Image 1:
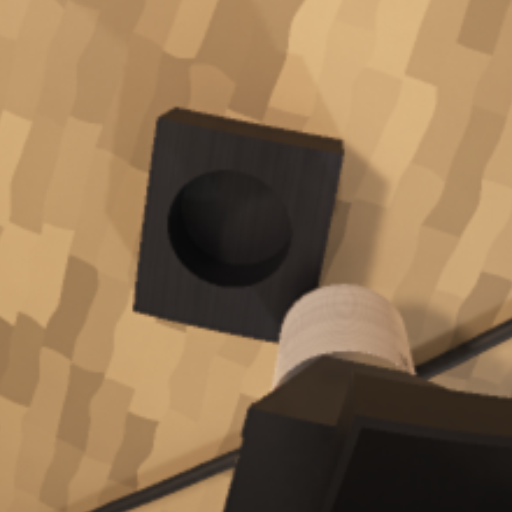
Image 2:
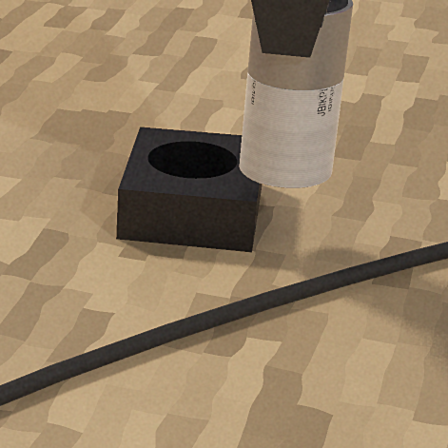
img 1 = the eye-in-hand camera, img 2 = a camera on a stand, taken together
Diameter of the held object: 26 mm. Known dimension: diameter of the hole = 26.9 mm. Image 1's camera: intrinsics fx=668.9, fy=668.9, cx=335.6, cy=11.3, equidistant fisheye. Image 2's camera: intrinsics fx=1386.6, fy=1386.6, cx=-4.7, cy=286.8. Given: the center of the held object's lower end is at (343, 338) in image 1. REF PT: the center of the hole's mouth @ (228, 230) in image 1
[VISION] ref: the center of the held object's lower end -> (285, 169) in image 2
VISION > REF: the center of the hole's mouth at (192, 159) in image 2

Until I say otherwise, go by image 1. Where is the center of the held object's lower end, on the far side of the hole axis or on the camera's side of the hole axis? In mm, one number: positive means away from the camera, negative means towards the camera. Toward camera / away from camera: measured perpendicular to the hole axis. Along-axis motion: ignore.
+17.0

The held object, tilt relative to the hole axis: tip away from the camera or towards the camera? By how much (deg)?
0 degrees

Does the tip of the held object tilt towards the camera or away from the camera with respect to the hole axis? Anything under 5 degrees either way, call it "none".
none

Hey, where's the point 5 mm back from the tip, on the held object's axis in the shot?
(343, 349)

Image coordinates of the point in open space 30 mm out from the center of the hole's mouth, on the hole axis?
(201, 285)

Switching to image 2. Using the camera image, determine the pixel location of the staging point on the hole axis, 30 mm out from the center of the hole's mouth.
(198, 65)

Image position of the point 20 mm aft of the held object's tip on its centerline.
(292, 103)

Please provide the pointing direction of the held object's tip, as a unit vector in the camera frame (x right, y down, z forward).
[0.01, 0.87, 0.49]

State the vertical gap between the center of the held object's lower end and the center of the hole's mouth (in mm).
7.1

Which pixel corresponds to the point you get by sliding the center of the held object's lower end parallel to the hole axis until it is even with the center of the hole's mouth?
(282, 192)

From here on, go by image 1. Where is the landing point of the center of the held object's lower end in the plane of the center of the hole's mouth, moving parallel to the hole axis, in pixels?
(342, 324)
